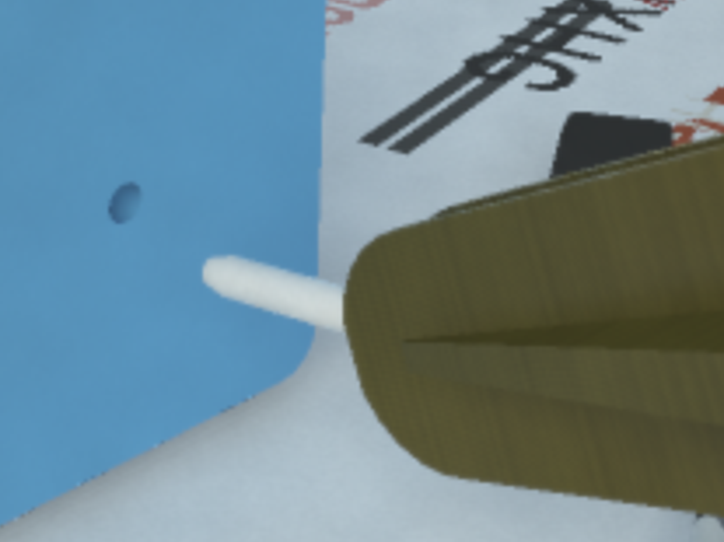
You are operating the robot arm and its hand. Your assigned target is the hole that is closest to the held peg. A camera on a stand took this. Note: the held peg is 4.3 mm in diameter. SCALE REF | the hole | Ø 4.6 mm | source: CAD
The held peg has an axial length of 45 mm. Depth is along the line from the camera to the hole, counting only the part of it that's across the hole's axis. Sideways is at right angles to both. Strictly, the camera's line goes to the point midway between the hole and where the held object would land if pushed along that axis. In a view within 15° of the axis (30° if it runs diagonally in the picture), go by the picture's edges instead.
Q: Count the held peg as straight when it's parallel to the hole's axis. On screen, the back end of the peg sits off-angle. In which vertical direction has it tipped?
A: Up
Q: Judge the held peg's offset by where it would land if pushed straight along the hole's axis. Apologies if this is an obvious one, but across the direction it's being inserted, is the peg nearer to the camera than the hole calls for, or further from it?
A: further
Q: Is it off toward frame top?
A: No
